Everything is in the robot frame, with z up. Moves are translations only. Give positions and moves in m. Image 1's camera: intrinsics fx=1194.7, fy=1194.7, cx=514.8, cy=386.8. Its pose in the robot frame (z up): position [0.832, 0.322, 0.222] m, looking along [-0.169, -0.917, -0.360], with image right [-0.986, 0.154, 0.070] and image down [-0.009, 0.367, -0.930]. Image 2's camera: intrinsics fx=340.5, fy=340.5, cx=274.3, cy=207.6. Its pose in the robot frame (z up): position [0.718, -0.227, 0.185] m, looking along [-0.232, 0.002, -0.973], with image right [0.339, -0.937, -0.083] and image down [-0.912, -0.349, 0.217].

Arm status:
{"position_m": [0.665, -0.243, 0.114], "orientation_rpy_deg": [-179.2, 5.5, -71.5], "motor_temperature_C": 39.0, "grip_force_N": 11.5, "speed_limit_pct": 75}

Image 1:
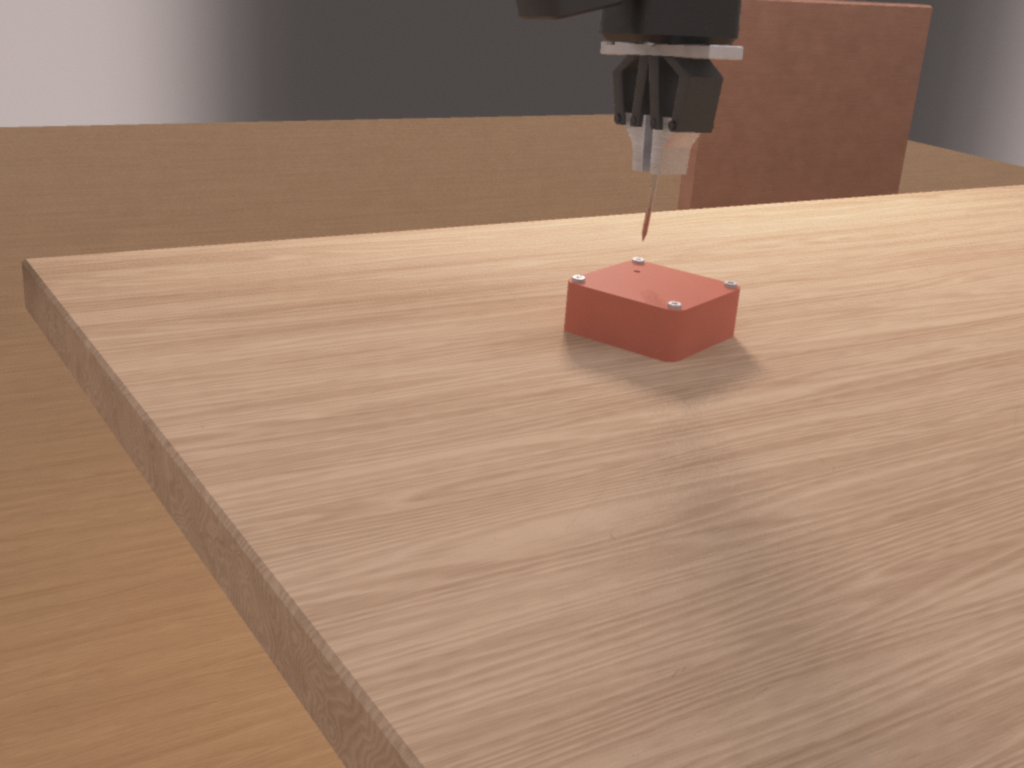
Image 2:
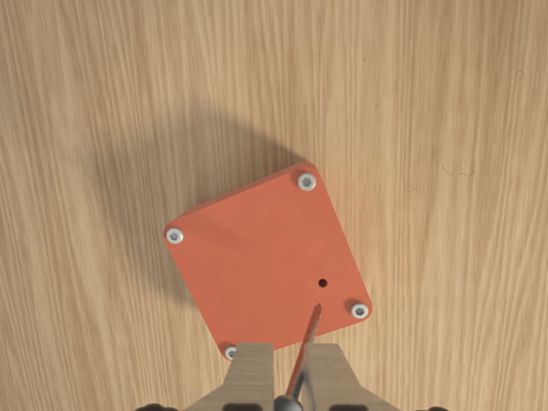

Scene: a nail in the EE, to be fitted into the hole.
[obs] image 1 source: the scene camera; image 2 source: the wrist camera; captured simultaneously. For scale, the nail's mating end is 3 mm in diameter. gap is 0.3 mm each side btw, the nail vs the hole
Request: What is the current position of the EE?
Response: [0.665, -0.243, 0.114]

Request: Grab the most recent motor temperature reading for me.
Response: 39.0 C
